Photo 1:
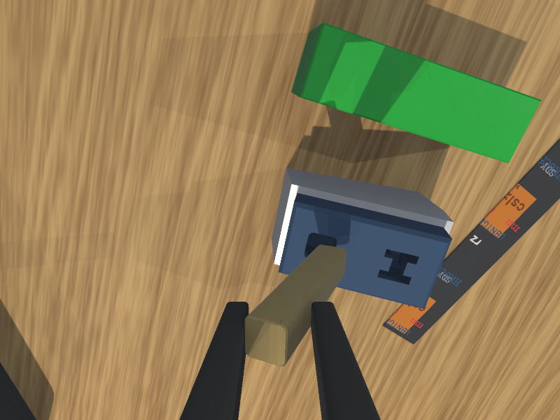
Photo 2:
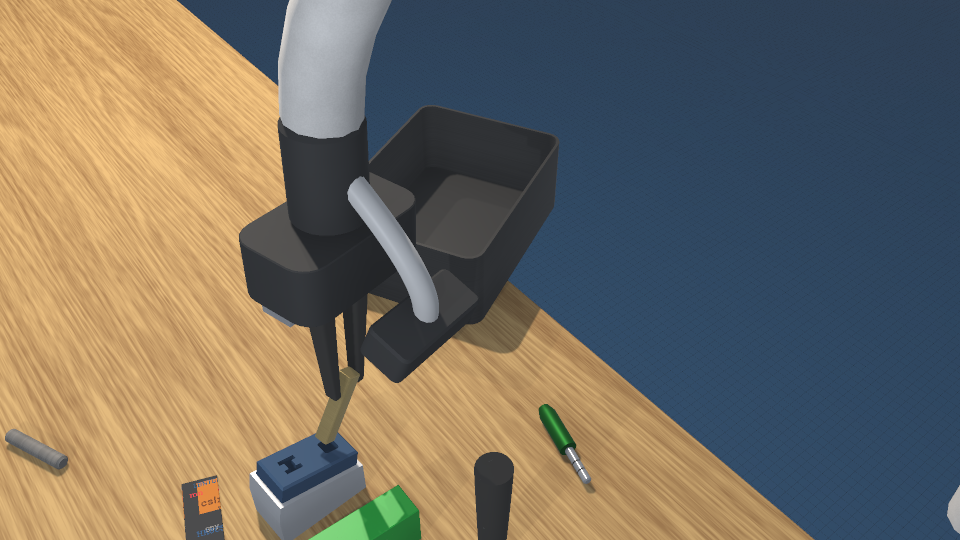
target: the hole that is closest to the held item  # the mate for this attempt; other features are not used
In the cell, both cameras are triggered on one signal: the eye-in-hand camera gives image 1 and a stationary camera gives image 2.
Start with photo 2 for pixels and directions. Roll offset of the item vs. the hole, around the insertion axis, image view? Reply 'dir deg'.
ccw 11

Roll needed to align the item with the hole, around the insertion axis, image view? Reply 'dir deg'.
cw 11

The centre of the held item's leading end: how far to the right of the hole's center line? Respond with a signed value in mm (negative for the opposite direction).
-3

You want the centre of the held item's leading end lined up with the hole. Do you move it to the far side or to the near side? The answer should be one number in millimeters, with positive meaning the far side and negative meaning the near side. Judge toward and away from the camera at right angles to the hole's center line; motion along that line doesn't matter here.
3

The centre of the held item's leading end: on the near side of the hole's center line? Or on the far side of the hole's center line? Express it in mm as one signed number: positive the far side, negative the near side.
-3

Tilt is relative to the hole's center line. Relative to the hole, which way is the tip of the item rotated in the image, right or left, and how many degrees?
Left, 13 degrees

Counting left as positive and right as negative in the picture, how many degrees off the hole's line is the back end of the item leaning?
-13°

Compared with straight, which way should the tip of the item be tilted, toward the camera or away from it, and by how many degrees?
Away from the camera, 9°

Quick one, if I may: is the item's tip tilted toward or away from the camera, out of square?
Toward
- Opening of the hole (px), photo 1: [320, 248]
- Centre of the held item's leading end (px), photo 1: [331, 260]
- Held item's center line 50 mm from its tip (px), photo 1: [271, 333]
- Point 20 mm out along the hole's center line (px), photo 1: [318, 273]
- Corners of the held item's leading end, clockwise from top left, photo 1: [317, 243], [347, 248], [344, 276], [316, 271]
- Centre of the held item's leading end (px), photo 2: [324, 438]
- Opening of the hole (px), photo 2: [328, 445]
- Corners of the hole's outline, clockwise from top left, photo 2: [316, 444], [330, 437], [339, 447], [325, 454]
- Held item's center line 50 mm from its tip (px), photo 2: [348, 376]
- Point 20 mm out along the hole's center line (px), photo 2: [329, 423]
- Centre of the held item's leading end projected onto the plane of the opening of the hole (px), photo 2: [323, 449]
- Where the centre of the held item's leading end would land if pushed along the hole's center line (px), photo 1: [331, 248]

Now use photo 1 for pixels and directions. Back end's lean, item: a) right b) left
b
